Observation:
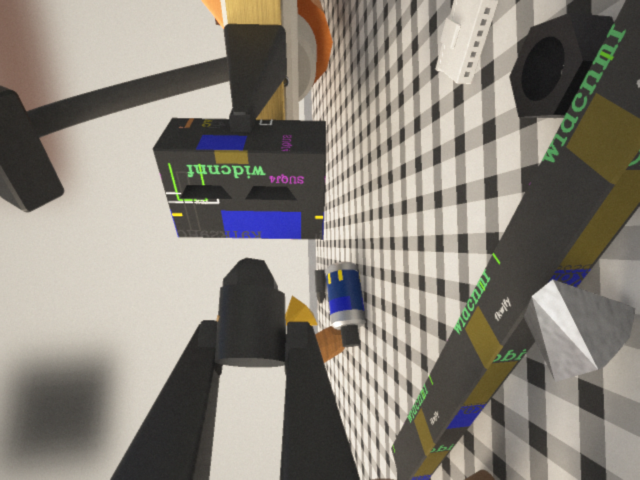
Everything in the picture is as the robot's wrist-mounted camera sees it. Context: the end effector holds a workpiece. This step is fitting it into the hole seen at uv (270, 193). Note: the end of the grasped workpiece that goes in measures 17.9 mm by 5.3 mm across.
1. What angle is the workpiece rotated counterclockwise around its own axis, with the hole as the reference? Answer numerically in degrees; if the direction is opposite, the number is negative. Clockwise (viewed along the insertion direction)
-23
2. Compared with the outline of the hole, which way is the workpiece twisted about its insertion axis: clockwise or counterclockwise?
It's twisted clockwise.
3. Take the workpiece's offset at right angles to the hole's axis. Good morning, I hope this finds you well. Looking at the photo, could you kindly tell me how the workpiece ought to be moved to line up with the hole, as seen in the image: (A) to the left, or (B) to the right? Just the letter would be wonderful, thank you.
B
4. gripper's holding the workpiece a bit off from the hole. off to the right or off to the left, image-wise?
to the left
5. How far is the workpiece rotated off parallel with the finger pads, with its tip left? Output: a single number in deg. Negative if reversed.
4
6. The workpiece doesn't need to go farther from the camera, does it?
No, it doesn't.
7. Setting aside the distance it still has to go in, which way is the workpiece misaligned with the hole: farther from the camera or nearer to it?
Farther
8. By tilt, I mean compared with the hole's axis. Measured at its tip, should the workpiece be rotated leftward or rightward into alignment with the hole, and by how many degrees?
Rightward, 7°
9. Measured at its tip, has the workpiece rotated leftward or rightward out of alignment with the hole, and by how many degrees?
Leftward, 7°
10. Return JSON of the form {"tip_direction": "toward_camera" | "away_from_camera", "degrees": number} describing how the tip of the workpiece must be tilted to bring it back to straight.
{"tip_direction": "away_from_camera", "degrees": 15}
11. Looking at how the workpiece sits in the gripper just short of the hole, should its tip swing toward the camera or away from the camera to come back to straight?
Its tip should swing 15° away from the camera.
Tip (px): [254, 260]
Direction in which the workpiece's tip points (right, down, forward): [-0.06, -0.85, 0.53]
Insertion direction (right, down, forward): [0.00, -0.67, 0.75]
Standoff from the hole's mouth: 24.8 mm
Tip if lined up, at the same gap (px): [262, 240]
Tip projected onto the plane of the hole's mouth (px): [262, 212]
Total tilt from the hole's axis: 17°
